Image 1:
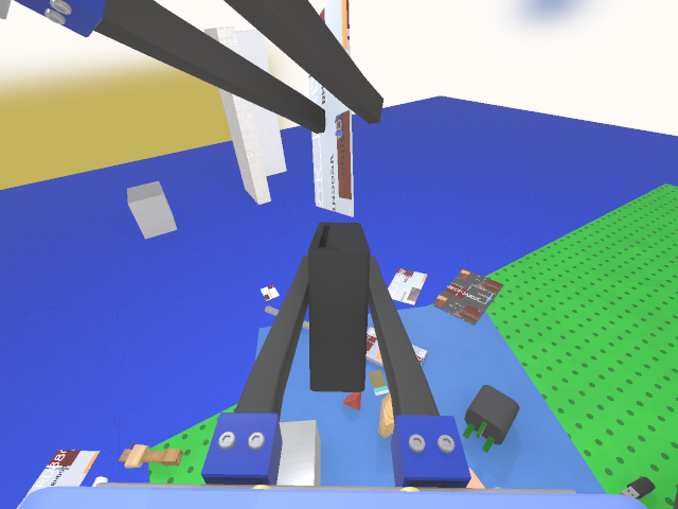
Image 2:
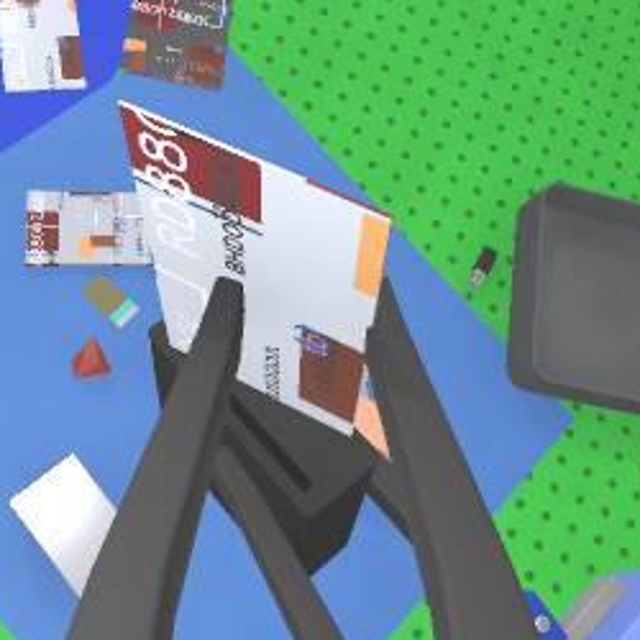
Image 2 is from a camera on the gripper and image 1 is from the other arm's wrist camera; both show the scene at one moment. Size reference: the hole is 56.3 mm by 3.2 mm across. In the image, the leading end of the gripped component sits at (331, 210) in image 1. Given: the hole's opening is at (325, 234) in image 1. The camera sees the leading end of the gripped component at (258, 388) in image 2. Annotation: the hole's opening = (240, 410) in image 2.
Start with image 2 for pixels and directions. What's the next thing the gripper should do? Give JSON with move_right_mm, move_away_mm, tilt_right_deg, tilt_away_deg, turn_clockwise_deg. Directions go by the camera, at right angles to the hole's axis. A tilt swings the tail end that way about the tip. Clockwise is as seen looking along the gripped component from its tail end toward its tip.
{"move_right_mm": -4.4, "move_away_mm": -0.2, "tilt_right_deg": 3, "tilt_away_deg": 1, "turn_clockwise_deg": 21}

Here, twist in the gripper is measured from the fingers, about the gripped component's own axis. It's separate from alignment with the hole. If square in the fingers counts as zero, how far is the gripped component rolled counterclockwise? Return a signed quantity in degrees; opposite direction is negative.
-29
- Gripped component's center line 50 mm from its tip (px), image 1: (327, 100)
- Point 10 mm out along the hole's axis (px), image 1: (325, 214)
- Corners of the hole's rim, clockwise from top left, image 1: (324, 224), (329, 224), (325, 247), (318, 247)
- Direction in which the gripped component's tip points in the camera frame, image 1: [0.04, 0.97, 0.25]
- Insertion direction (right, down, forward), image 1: [-0.01, 0.97, 0.26]
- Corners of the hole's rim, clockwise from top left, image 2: (174, 344), (184, 338), (313, 483), (304, 491)
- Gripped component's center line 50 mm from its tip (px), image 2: (254, 277)
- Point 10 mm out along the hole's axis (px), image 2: (241, 393)
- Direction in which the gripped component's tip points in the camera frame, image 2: [-0.03, 0.57, 0.82]
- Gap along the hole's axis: 12.5 mm
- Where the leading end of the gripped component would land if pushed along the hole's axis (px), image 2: (257, 410)
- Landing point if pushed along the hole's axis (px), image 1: (331, 235)

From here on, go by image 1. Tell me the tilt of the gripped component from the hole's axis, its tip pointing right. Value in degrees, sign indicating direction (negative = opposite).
3

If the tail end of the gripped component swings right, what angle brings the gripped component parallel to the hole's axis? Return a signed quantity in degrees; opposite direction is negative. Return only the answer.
3
